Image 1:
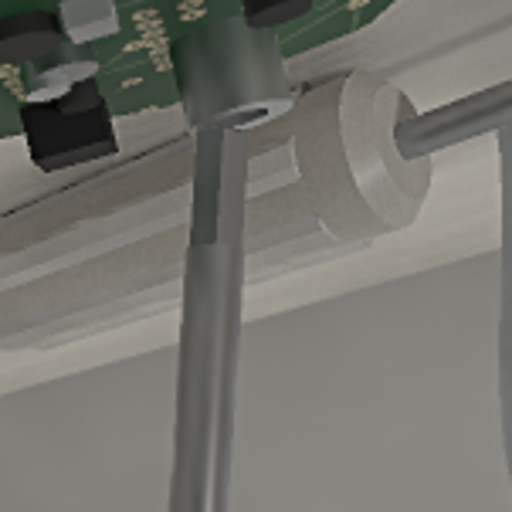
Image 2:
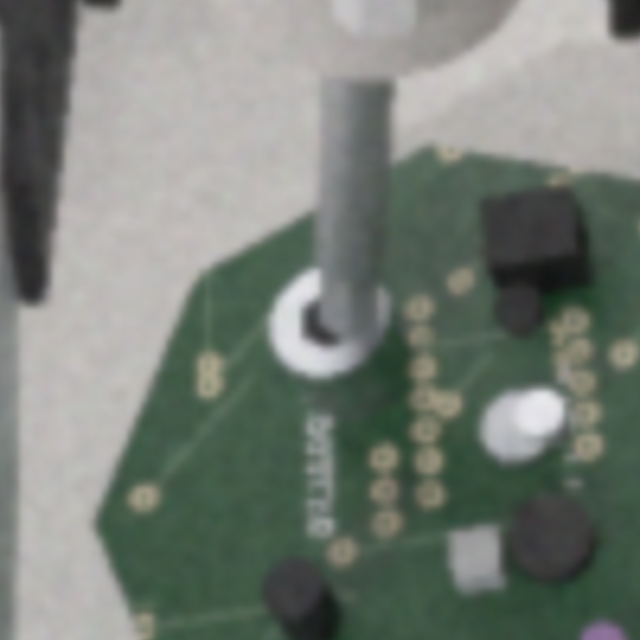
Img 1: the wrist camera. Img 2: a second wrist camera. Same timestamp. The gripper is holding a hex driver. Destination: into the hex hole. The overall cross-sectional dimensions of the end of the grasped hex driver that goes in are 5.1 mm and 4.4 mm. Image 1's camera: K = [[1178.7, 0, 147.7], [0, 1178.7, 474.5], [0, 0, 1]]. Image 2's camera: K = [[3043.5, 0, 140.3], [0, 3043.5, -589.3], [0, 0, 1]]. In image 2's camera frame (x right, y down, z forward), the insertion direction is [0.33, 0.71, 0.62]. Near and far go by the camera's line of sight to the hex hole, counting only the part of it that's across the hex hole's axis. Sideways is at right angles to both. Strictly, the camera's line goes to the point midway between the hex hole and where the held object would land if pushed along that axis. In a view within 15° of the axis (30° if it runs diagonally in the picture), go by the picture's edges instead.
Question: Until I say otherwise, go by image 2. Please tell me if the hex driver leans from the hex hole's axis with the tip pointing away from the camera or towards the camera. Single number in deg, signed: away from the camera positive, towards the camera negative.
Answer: 14

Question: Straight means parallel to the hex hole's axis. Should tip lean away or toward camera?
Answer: toward

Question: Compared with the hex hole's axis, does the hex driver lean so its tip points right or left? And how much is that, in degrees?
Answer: Left, 13°

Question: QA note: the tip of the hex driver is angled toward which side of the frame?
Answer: Left

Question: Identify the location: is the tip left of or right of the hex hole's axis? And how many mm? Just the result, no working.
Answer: Right, 1.5 mm

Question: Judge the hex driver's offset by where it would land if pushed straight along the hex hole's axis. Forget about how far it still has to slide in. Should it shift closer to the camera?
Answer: No

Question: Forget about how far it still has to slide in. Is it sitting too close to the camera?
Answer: Yes

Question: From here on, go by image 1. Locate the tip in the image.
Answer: (223,133)

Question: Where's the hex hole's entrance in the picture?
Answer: (241,118)

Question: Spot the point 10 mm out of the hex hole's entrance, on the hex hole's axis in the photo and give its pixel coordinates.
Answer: (269,234)

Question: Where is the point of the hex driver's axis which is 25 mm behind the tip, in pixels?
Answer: (203,426)

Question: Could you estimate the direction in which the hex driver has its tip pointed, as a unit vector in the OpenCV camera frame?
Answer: [0.07, -1.00, 0.03]

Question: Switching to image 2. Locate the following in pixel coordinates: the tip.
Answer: (348,310)

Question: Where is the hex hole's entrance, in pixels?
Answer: (329,318)

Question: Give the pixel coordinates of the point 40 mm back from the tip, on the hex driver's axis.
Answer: (359,43)

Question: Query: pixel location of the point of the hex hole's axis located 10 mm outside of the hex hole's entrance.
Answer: (289,246)

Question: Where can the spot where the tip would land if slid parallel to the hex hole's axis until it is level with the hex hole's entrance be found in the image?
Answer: (352,316)

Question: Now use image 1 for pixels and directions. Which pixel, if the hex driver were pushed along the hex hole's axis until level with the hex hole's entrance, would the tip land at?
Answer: (220,124)

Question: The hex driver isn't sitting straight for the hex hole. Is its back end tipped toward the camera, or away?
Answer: Toward
